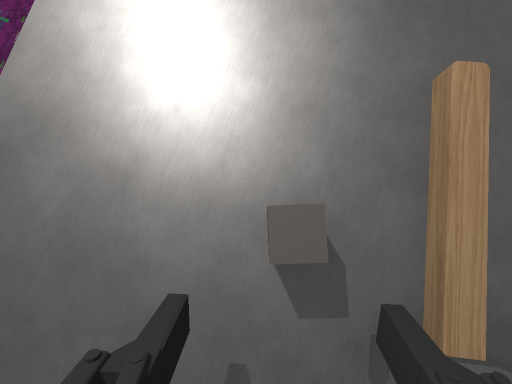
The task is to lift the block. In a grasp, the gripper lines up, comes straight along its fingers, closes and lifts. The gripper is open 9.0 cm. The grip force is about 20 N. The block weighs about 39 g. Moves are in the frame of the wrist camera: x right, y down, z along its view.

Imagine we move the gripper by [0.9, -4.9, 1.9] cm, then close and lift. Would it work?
Yes.

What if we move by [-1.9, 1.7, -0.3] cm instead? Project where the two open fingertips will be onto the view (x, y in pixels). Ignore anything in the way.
[148, 350] and [340, 361]

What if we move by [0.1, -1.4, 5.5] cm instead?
[211, 256] and [343, 262]

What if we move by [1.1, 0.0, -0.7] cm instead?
[209, 318] and [409, 329]
